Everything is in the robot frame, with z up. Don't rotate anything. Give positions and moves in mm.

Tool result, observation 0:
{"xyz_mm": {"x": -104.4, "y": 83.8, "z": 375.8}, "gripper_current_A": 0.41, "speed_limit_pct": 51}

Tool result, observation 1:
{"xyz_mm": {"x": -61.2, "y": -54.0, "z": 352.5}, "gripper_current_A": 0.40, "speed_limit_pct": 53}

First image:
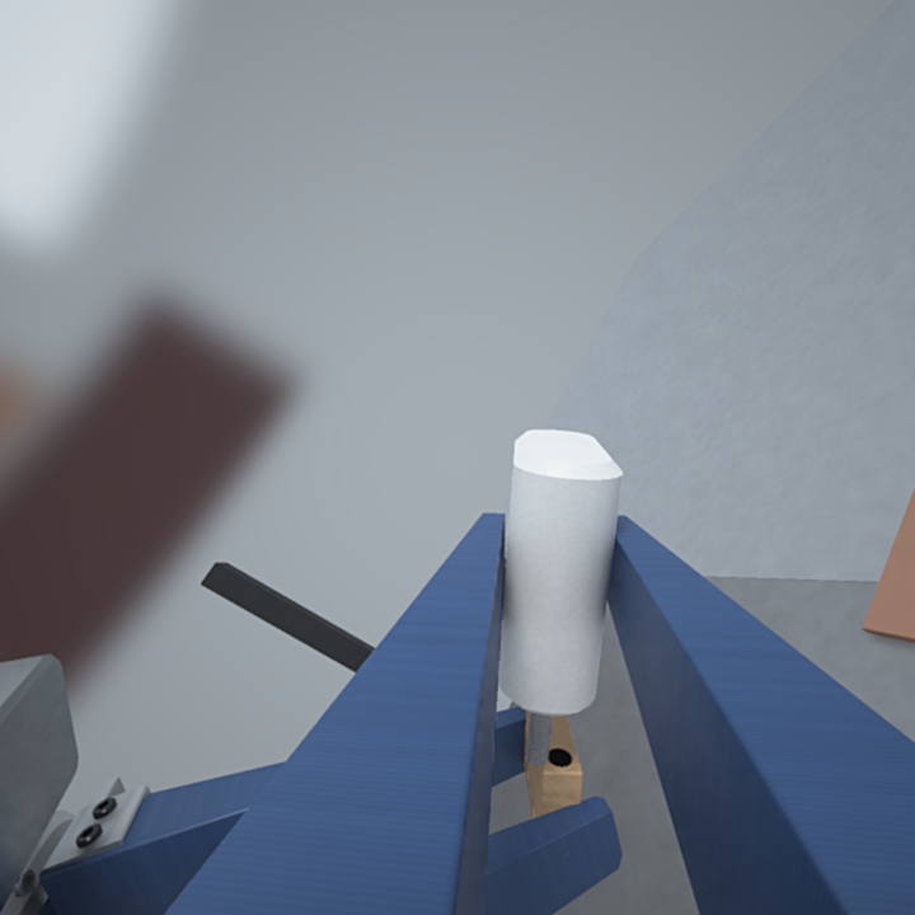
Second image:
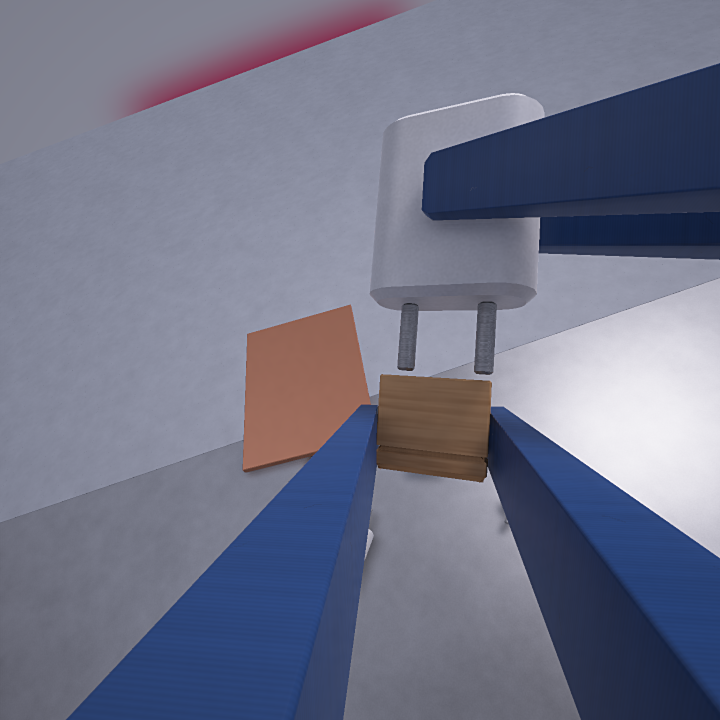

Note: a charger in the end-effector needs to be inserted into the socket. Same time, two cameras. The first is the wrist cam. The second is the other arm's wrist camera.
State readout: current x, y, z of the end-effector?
{"x": -61.2, "y": -54.0, "z": 352.5}
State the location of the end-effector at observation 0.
{"x": -104.4, "y": 83.8, "z": 375.8}
